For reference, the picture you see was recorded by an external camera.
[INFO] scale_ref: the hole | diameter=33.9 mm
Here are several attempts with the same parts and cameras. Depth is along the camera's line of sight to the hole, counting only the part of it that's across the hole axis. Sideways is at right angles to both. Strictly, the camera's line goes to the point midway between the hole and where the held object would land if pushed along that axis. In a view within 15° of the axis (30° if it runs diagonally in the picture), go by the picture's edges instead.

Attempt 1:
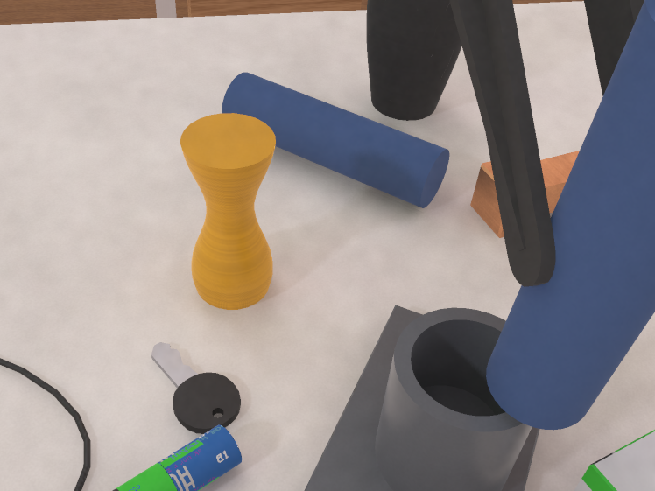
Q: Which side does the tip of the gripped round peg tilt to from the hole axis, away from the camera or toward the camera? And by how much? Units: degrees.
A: 3 degrees away
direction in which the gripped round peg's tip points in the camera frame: [-0.06, 0.66, 0.75]

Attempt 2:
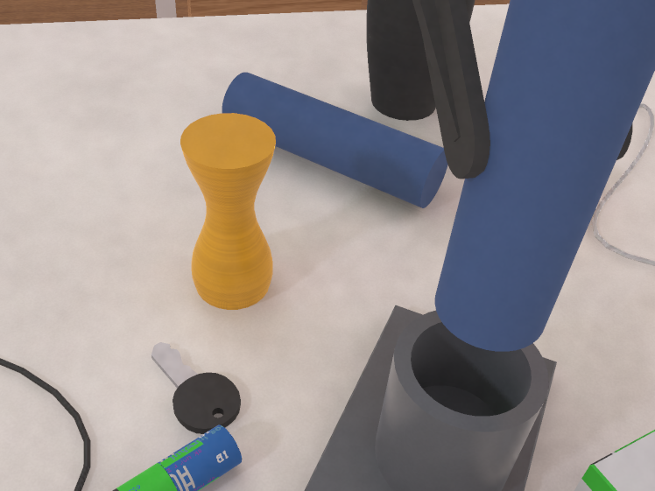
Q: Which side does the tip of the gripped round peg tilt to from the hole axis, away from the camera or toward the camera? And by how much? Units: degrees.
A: 0 degrees
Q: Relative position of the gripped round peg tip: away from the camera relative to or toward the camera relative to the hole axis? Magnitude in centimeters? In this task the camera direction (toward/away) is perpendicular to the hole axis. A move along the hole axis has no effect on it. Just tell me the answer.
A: 0.00 cm
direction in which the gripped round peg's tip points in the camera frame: [-0.05, 0.71, 0.70]

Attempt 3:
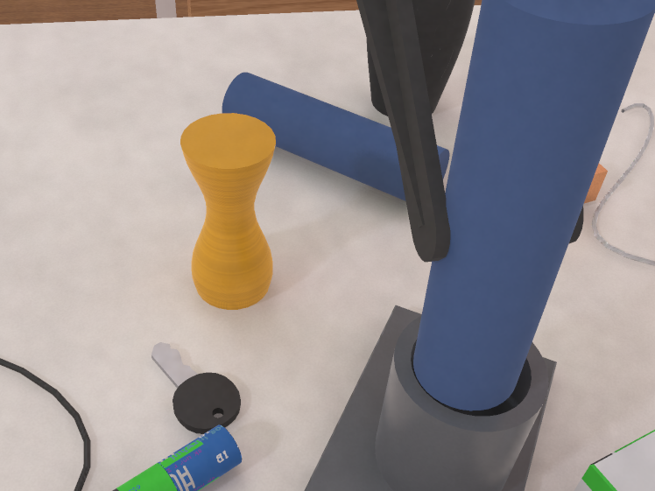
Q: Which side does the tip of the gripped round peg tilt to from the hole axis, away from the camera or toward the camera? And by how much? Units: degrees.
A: 2 degrees away
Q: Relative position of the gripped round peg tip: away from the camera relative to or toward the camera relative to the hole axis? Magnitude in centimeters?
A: 0.32 cm toward
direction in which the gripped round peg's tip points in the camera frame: [-0.01, 0.70, 0.72]
